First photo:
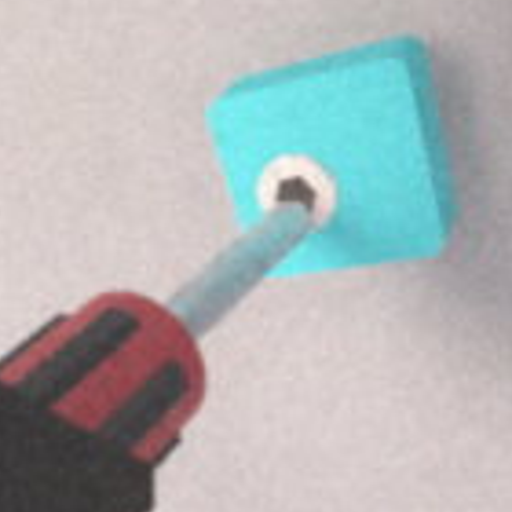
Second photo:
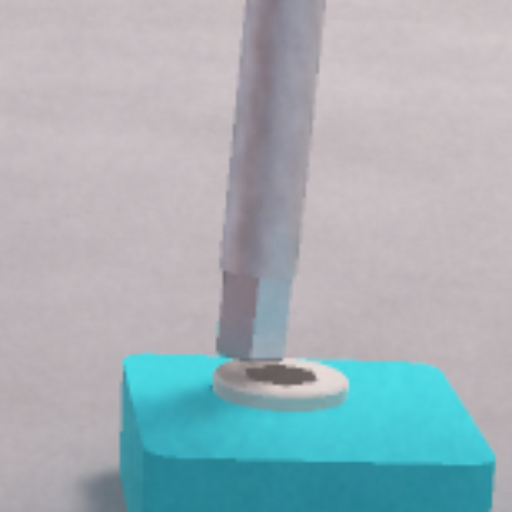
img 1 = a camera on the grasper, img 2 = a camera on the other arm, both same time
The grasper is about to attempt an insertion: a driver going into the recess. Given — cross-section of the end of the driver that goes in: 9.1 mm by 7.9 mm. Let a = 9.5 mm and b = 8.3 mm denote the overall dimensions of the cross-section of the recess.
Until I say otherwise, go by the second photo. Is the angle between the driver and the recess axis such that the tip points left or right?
Left

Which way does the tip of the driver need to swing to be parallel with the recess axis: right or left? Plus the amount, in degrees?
Right, 2.8°

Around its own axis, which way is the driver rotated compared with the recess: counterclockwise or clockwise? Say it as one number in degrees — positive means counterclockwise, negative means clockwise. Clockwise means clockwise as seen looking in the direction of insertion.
-5.0

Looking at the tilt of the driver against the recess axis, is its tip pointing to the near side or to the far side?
Near side

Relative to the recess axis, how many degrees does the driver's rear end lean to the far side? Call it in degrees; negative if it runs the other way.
6.0

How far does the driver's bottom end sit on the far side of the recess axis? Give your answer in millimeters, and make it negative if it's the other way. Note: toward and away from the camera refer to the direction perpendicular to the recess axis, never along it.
0
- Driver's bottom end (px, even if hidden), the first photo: (293, 218)
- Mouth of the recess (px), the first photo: (295, 196)
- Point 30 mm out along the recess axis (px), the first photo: (244, 264)
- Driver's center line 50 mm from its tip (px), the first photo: (171, 330)
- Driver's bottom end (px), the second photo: (249, 356)
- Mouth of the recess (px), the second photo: (281, 375)
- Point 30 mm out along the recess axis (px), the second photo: (295, 119)
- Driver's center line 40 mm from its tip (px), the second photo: (285, 8)
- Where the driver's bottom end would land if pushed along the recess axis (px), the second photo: (248, 371)
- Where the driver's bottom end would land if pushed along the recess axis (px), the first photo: (296, 214)
